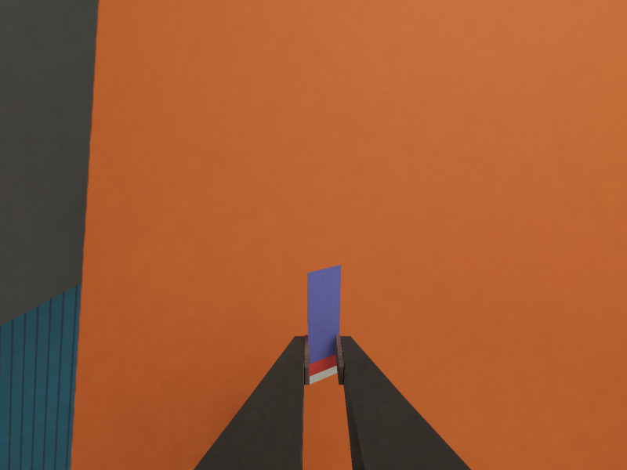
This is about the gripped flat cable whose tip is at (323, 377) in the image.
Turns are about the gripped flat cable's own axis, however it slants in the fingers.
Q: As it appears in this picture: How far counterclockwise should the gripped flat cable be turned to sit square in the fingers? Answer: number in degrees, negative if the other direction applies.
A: -32
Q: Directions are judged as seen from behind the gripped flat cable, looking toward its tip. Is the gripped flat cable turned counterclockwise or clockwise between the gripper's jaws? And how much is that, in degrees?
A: 32° counterclockwise
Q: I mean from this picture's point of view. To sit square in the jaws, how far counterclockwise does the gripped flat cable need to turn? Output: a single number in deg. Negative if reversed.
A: -32
